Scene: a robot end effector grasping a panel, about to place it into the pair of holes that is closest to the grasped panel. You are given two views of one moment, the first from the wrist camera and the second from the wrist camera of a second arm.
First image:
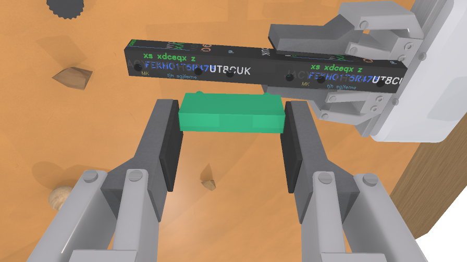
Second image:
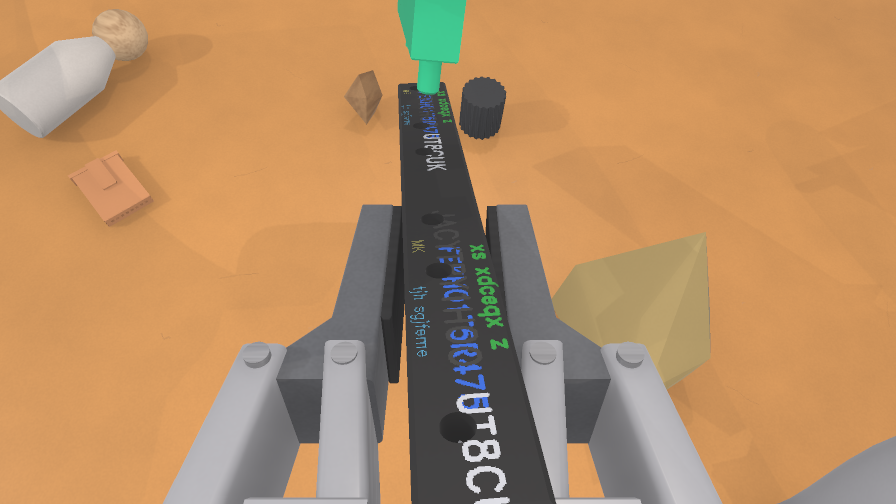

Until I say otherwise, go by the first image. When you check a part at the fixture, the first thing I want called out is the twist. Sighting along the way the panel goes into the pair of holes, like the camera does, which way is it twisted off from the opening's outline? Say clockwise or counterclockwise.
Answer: counterclockwise
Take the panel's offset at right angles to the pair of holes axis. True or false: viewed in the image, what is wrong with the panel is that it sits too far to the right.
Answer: False
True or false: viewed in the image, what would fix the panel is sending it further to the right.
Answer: True
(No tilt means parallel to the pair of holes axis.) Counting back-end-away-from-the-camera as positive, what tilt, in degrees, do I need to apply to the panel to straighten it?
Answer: 8 degrees
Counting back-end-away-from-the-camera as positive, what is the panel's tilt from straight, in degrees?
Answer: -8 degrees
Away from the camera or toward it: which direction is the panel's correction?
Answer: Away from the camera.
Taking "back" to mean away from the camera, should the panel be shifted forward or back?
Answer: back
